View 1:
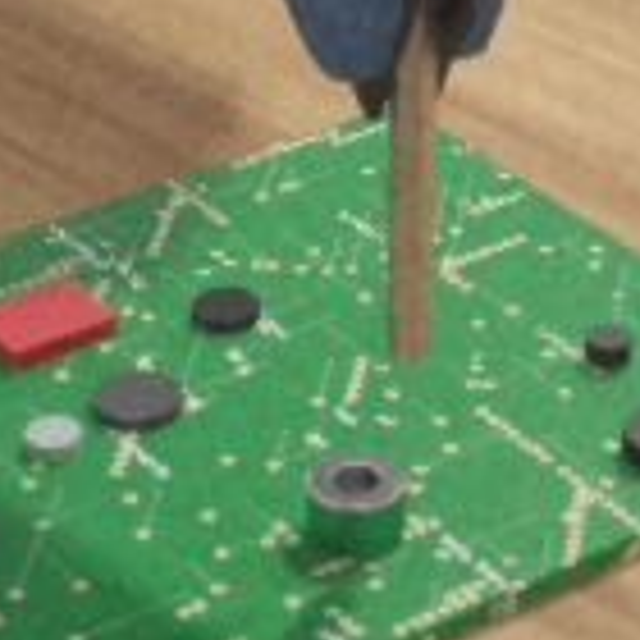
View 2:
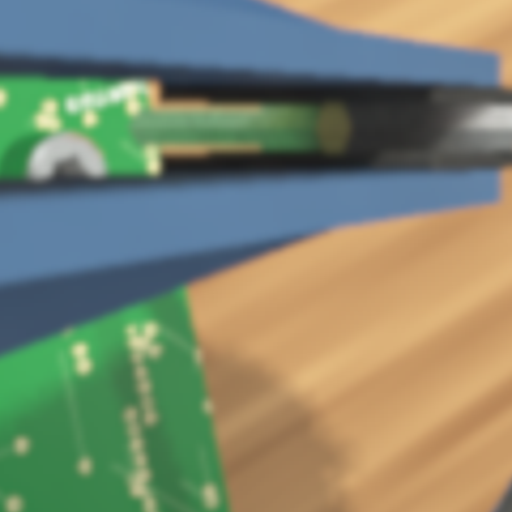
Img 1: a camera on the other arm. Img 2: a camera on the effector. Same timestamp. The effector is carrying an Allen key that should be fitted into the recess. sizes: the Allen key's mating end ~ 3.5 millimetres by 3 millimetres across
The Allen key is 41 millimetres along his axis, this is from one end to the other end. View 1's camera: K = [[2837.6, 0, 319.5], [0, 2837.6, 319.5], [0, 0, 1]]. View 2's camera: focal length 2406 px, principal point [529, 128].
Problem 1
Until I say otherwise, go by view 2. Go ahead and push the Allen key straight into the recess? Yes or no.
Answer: No. Twist the Allen key 13.2° counterclockwise, as seen from its back end. Shift the Allen key 4.2 mm down in the image. Then guide it straight in.
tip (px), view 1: [408, 353]
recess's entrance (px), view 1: [355, 477]
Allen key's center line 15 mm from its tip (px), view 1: [410, 182]
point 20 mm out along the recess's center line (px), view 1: [357, 255]
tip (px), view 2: [144, 127]
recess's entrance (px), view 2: [71, 180]
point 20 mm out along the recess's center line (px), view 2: [218, 182]
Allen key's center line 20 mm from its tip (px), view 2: [305, 127]
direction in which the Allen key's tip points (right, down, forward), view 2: [-0.71, 0.00, 0.71]
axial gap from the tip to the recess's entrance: 10.4 mm
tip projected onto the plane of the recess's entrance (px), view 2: [71, 128]
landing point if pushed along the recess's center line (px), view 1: [405, 465]
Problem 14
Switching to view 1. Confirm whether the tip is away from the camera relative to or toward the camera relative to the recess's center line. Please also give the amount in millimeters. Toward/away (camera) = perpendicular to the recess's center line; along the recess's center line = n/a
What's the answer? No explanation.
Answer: 1.7 mm away
